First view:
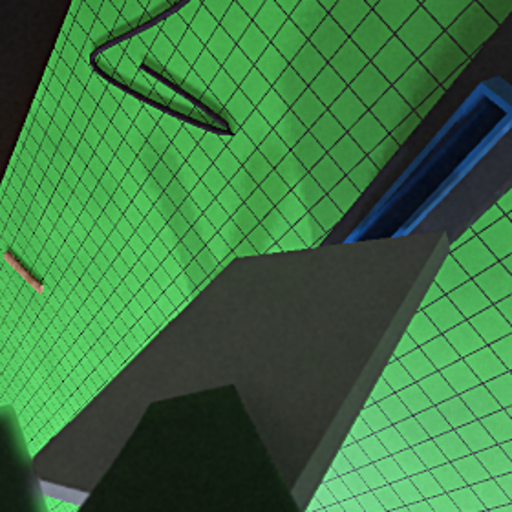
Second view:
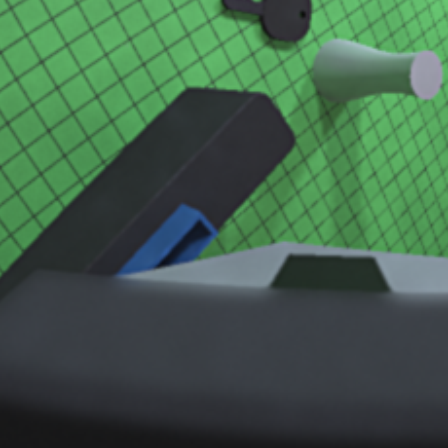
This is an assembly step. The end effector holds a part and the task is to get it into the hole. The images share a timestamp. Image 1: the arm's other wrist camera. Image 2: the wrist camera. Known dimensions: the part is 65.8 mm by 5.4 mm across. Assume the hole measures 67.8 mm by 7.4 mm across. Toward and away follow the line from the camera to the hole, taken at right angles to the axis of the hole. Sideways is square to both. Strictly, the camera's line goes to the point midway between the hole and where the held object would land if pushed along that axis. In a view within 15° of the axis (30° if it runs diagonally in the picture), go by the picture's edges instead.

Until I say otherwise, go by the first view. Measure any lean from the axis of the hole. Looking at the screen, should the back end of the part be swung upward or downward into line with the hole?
upward
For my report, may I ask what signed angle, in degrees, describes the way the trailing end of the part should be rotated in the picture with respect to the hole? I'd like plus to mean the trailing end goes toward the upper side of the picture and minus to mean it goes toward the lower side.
+11°
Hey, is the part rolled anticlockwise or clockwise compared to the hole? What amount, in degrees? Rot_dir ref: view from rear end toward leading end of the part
38° clockwise
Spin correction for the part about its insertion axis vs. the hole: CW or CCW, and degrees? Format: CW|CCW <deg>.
CCW 38
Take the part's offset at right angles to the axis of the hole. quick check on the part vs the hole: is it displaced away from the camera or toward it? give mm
away from the camera, 22.1 mm
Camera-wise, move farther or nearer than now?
Nearer
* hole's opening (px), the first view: x=398, y=209
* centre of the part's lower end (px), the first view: x=329, y=253
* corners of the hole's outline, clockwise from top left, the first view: x=481, y=92, x=507, y=113, x=335, y=296, x=318, y=279
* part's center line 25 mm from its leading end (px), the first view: x=290, y=301
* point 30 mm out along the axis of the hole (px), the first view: x=343, y=244
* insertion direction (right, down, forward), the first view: [0.66, -0.36, 0.66]
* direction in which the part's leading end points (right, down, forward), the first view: [0.56, -0.53, 0.64]
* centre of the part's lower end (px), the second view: x=197, y=269
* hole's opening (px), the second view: x=134, y=304
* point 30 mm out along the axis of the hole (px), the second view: x=177, y=342
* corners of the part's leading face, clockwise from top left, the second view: x=95, y=281, x=283, y=241, x=285, y=257, x=98, y=299
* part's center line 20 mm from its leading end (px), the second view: x=226, y=276
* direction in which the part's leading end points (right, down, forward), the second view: [-0.57, 0.06, 0.82]
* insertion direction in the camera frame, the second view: [-0.62, -0.13, 0.77]
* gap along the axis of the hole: 4.8 mm
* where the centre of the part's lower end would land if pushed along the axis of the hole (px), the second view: x=190, y=264
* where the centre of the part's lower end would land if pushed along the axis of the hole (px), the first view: x=337, y=248
